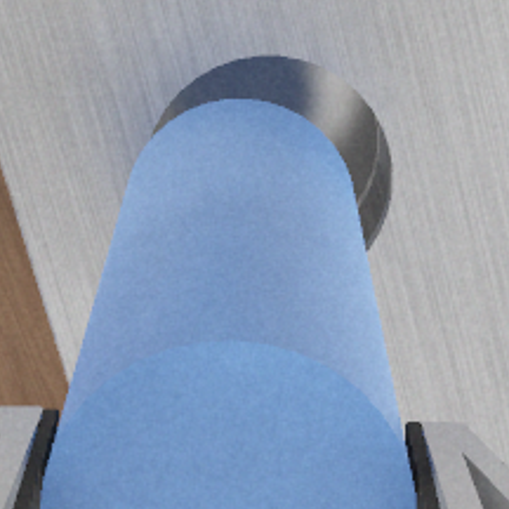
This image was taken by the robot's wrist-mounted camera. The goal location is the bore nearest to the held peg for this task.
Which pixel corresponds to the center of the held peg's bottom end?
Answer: (240, 213)
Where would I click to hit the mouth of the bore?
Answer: (268, 180)
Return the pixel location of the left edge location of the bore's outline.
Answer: (143, 181)
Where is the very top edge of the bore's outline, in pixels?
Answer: (268, 55)
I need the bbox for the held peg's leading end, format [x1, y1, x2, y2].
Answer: [124, 99, 355, 323]
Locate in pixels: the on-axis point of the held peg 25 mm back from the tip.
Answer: (237, 268)
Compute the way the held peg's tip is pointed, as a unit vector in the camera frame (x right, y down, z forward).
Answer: [0.00, -0.32, 0.95]
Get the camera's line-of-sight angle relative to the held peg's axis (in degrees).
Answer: 14.5°
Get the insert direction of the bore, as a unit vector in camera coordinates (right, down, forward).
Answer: [-0.02, -0.30, 0.95]
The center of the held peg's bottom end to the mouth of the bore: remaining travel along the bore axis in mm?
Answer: Unclear from nearly end-on: probably 0 to 18 mm. A look from the side would help.
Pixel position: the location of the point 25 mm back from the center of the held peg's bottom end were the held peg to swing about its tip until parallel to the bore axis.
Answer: (241, 264)
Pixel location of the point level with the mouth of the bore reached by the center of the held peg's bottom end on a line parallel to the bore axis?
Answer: (240, 212)
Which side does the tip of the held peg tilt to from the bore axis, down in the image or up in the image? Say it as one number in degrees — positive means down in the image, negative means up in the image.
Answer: -1.0
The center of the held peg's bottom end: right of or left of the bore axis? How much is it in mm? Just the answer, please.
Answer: left, 3.6 mm
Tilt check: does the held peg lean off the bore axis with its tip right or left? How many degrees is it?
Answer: right, 0.9°
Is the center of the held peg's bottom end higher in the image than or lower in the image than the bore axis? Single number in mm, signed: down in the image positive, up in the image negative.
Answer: 4.1
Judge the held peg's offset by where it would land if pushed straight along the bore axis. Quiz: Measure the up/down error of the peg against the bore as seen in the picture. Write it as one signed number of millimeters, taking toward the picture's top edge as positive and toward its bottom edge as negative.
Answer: -4.1 mm
